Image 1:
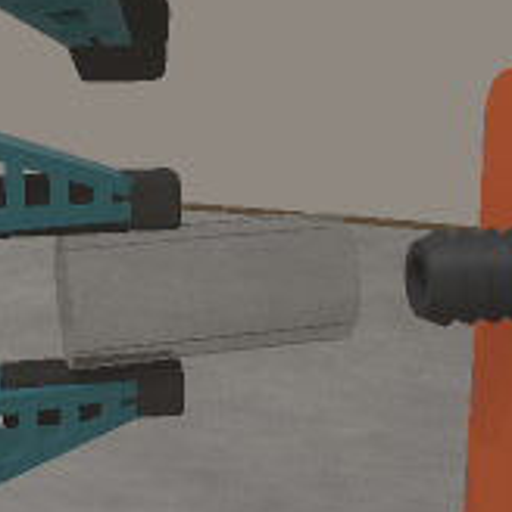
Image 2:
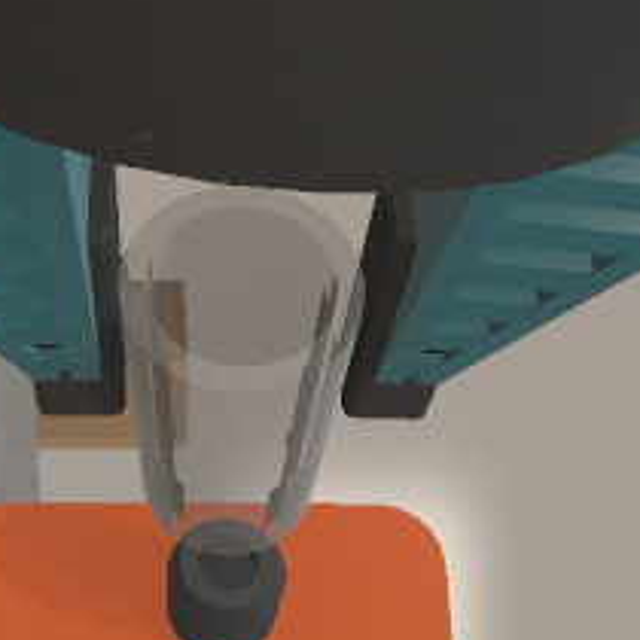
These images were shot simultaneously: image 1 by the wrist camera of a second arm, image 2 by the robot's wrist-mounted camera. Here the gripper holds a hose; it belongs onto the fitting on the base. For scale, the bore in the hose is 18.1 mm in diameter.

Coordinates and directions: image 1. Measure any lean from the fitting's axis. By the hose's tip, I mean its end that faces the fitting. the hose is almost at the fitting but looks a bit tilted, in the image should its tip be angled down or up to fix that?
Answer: its tip should be angled down.
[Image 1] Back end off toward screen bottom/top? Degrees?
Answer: Toward screen bottom, 2°
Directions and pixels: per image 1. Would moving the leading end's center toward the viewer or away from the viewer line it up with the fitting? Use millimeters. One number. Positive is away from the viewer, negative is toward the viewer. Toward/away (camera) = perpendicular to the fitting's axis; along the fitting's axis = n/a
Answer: -7.8
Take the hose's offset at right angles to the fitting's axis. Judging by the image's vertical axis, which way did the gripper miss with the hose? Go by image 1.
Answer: Up
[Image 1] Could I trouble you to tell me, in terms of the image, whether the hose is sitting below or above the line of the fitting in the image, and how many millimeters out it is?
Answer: Above, 1.4 mm
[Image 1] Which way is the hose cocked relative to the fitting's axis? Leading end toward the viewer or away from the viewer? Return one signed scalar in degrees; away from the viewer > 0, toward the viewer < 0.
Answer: 4
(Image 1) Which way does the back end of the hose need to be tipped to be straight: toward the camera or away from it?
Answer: The back end needs to be tipped away from the camera.
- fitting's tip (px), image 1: (417, 279)
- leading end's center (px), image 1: (337, 275)
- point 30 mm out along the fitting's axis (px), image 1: (251, 287)
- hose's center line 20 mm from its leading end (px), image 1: (230, 285)
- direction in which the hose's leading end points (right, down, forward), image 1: [0.94, -0.11, 0.33]
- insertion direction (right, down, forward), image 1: [0.96, -0.06, 0.28]
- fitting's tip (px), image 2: (228, 562)
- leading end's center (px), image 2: (227, 474)
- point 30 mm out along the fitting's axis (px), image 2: (241, 471)
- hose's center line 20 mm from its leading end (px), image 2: (232, 412)
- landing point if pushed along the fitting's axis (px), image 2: (223, 511)
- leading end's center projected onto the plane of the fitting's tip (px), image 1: (402, 272)
